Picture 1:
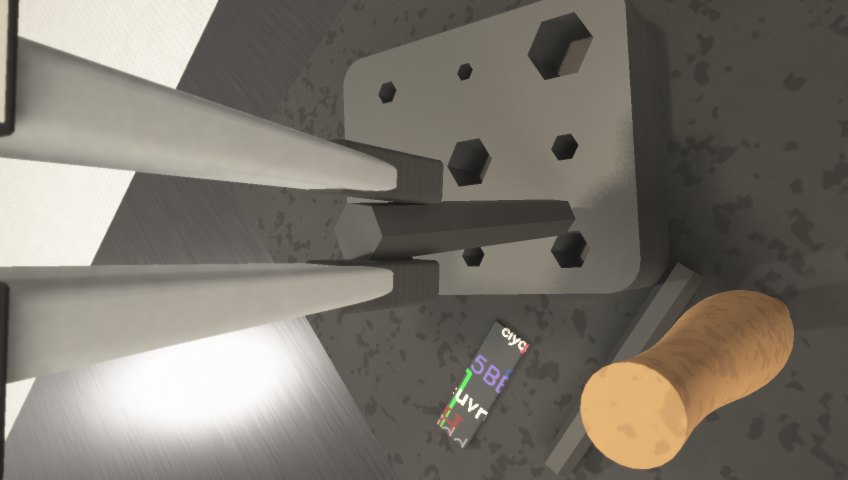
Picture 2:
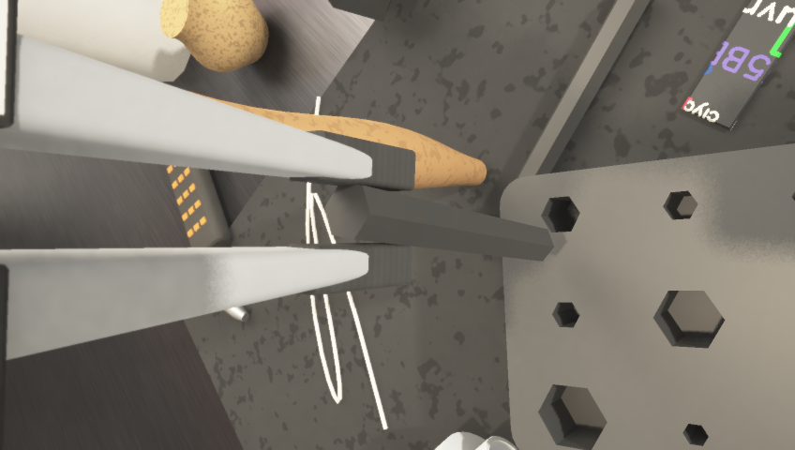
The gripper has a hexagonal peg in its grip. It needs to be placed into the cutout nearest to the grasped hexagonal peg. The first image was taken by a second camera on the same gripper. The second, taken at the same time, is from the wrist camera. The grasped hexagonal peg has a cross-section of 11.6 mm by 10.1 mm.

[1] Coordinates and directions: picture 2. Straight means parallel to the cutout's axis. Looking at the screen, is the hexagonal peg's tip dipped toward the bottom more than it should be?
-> Yes
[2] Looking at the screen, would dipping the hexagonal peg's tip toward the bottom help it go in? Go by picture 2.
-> No
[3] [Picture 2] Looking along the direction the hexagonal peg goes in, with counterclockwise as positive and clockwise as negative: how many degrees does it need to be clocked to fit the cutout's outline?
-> 11°
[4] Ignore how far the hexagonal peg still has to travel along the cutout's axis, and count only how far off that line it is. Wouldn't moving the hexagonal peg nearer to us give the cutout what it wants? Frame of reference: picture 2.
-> Yes
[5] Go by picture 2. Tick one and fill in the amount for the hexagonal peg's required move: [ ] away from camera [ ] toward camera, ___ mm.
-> Toward camera, 2 mm
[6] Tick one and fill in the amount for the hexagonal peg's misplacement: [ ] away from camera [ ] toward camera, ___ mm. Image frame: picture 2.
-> Away from camera, 2 mm
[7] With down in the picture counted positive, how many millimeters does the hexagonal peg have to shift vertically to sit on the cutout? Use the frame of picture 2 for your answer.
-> -10 mm
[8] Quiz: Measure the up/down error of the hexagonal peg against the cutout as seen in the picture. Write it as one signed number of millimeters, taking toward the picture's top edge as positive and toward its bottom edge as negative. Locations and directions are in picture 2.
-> -10 mm
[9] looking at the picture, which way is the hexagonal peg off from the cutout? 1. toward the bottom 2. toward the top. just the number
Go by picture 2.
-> 1
